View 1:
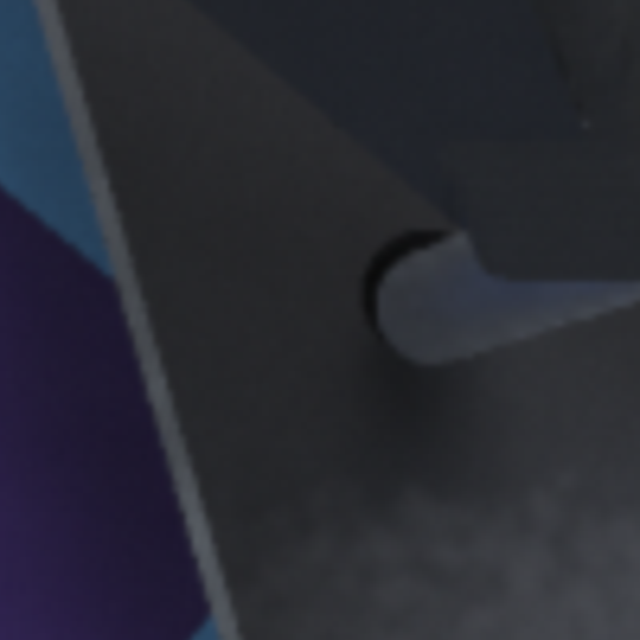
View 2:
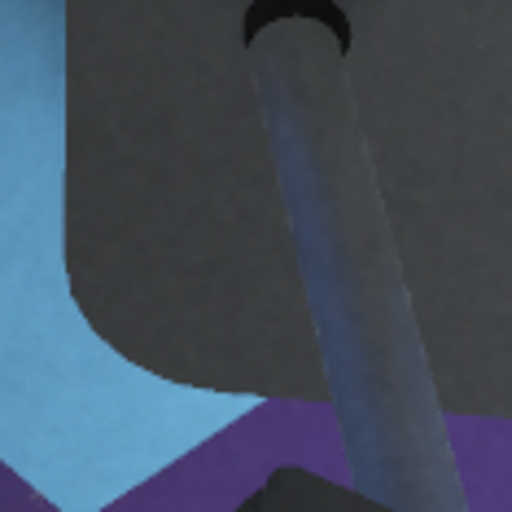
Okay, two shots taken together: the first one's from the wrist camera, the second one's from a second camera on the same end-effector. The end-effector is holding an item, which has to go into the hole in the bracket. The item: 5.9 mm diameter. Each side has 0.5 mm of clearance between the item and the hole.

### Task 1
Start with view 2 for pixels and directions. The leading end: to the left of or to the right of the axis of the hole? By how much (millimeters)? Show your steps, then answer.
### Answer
Leading end at (292, 49), hole at (296, 32)
Gap along the axis ≈ 0.7 mm
Pushed straight in, it lands at (293, 43)
Its miss has a component of 2.2 px left
Scale that way ≈ 15.89 px/mm
Offset = 2.2 / 15.89 = 0.1 mm
Answer: 0.1 mm left
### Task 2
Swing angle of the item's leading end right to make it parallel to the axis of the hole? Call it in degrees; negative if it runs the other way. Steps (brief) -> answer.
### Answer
Leading end at (292, 49)
30 mm back along its center line: (377, 370)
If it were straight, that would be at (260, 348)
The difference has a component of 118.7 px right
At about 17.51 px/mm, that's 118.7 / 17.51 = 6.8 mm
Its back end leans asin(6.8 / 30) = 13° that way, so its leading end points left
Answer: 13
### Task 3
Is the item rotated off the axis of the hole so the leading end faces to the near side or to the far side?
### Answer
Near side
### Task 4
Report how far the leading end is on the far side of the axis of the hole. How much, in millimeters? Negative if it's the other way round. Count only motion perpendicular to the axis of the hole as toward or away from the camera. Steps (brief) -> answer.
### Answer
Leading end at (292, 49), hole at (296, 32)
Gap along the axis ≈ 0.7 mm
Pushed straight in, it lands at (293, 43)
Its miss has a component of 10.9 px to the far side
Scale that way ≈ 12.9 px/mm
Offset = 10.9 / 12.9 = 0.8 mm
Answer: 0.8
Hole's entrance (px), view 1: (427, 294)
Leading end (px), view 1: (429, 309)
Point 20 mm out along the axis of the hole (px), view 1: (445, 251)
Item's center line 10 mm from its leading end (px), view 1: (483, 288)
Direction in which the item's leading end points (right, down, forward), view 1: [-0.43, 0.01, 0.90]
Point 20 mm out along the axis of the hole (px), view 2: (276, 223)
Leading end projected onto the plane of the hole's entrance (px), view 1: (428, 310)
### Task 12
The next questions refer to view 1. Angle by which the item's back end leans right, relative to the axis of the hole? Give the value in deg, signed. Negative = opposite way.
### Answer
13
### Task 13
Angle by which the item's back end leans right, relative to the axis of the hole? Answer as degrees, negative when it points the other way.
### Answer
13
